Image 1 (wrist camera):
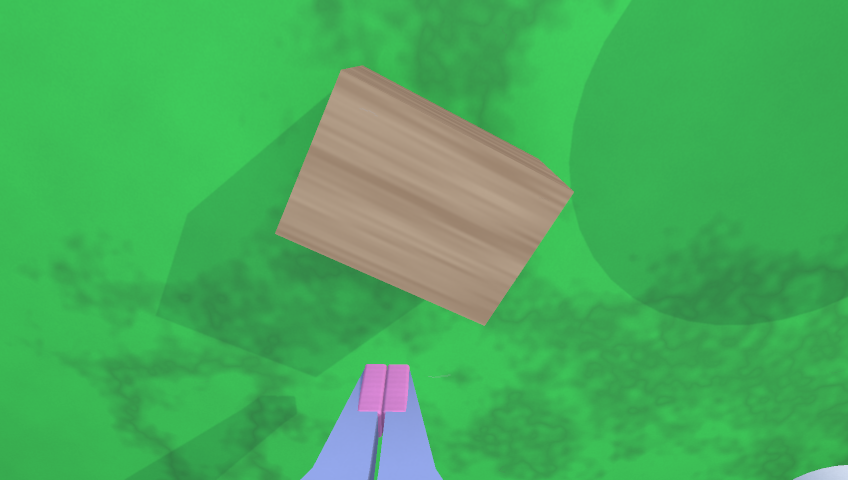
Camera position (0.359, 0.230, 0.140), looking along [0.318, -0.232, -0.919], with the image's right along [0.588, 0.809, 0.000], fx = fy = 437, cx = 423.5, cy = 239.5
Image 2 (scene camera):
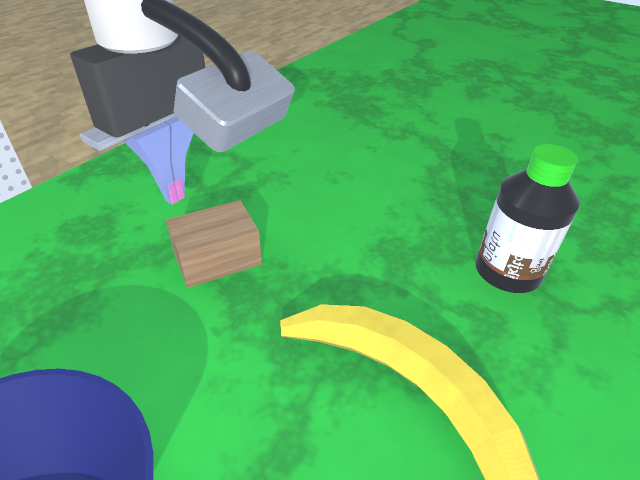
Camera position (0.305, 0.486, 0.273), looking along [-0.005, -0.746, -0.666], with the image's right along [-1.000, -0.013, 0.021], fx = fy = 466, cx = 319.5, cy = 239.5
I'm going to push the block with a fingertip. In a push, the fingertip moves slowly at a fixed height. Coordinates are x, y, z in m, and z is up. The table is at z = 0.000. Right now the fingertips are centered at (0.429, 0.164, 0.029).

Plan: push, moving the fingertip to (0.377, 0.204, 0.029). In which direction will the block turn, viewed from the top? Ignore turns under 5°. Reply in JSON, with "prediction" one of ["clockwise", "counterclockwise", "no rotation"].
{"prediction": "clockwise"}
